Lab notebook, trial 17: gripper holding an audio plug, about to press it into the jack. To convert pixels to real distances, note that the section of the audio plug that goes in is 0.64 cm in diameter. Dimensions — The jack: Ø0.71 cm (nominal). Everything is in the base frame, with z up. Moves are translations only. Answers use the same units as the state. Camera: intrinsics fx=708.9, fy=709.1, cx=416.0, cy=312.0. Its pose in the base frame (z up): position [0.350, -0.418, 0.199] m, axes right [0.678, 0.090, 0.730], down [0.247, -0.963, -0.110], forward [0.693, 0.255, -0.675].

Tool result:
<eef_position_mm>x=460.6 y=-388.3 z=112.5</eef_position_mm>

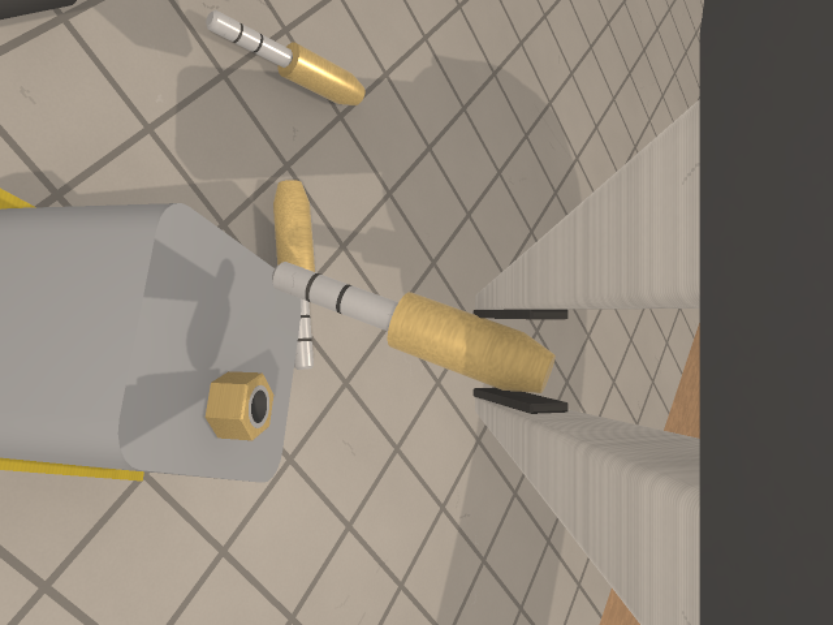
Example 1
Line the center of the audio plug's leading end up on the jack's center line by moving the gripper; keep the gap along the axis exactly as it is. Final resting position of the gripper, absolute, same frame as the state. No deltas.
x=465.5 y=-416.4 z=109.9
